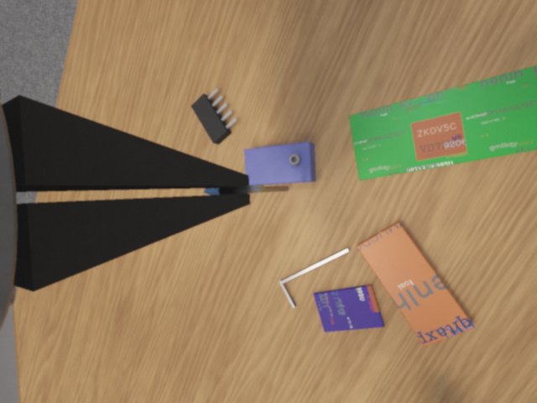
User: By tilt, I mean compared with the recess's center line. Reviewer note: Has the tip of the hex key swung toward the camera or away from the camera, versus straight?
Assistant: The tip has swung 9° toward the camera.
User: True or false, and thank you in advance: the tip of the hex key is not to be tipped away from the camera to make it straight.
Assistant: False
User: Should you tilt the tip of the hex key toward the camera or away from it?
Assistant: away
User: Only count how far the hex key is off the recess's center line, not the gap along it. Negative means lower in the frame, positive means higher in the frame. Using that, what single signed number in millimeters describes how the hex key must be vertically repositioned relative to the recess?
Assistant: +20.0 mm
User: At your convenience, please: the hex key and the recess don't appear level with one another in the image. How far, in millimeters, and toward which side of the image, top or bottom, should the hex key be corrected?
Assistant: Toward the top, 20.0 mm
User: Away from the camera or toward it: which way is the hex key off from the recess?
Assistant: toward
